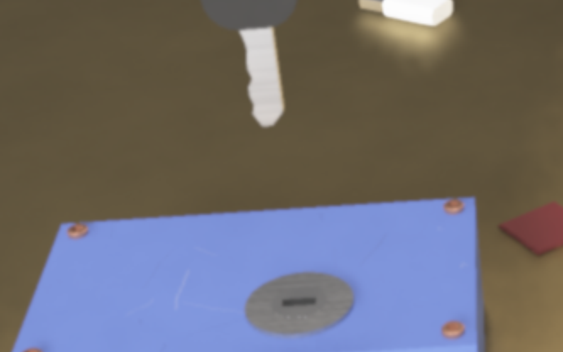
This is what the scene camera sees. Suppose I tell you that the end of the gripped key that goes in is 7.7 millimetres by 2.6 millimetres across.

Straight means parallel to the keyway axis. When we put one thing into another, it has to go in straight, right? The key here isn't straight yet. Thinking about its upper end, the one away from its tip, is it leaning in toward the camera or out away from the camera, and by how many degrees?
Out away from the camera, 9.9 degrees.
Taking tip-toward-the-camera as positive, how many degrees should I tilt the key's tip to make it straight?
-9.9 degrees
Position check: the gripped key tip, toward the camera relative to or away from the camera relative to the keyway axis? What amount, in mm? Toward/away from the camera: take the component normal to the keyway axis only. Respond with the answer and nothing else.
5.0 mm toward
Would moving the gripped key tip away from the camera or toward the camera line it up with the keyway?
Away
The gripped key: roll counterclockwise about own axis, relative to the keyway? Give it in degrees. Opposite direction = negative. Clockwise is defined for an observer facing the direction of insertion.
-0.5
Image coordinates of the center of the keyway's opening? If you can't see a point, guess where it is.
(299, 302)
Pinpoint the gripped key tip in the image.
(268, 123)
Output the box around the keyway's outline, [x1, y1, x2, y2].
[281, 297, 316, 306]
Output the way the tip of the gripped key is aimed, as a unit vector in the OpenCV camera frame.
[0.08, 0.92, 0.39]
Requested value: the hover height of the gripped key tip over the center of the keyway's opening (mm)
52.0
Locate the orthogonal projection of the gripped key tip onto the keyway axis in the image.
(269, 113)
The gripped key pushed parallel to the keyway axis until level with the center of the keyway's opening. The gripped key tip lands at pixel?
(298, 313)
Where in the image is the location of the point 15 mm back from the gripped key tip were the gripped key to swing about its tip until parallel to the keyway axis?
(258, 63)
